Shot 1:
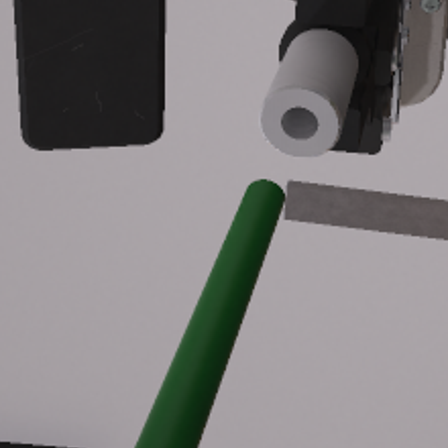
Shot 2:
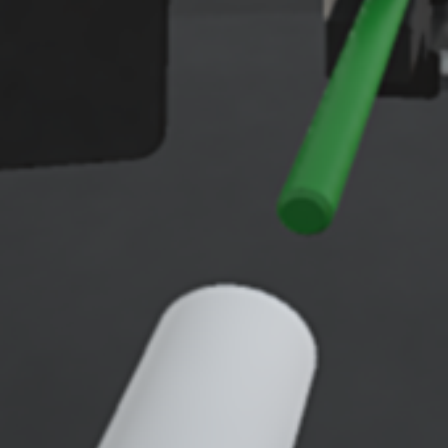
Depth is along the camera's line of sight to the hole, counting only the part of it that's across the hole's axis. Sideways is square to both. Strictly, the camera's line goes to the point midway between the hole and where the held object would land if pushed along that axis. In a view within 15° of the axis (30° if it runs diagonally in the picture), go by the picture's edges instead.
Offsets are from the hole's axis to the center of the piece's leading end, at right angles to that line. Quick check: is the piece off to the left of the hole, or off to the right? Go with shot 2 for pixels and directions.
It's off to the right.
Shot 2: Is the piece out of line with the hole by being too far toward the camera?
Yes
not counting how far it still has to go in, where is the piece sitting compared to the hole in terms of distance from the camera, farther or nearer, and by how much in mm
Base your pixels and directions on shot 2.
nearer, 1.8 mm
